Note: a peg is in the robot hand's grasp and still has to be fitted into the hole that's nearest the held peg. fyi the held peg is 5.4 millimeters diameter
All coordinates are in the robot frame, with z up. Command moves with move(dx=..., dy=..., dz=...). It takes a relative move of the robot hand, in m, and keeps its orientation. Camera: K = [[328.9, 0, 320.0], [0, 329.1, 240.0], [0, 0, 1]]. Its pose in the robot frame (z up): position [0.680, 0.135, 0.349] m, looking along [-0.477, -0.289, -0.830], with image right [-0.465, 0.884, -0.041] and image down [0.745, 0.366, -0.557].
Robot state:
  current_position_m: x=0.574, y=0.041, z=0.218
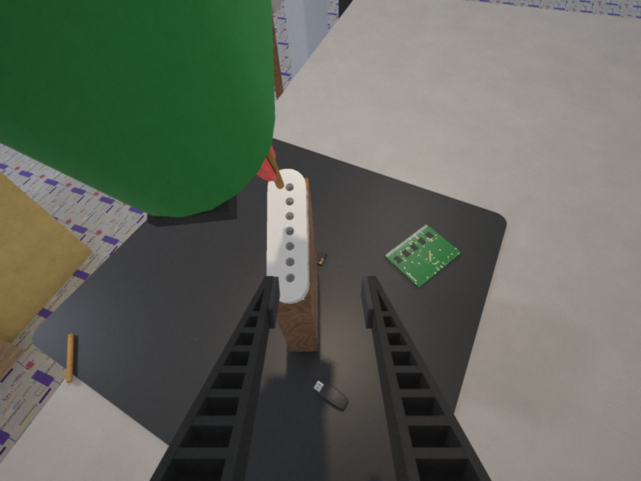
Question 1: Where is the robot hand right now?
x=0.574, y=0.041, z=0.218
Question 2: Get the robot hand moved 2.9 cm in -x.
move(dx=-0.029, dy=0.000, dz=0.000)
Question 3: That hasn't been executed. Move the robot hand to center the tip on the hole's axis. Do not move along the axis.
move(dx=-0.002, dy=0.002, dz=0.000)
